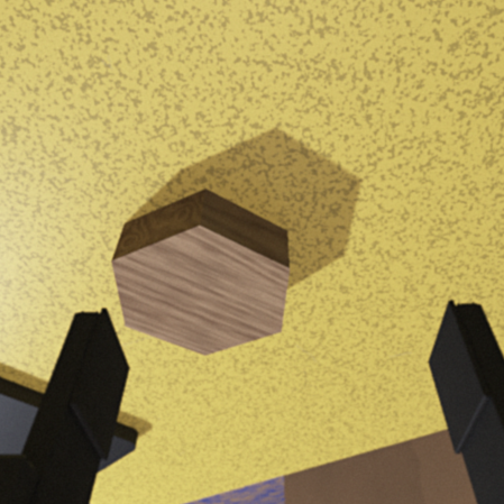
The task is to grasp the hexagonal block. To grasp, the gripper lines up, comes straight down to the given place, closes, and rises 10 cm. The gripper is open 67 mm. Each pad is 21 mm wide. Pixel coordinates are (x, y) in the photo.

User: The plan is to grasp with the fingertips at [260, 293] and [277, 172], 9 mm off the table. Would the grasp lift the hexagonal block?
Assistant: No.
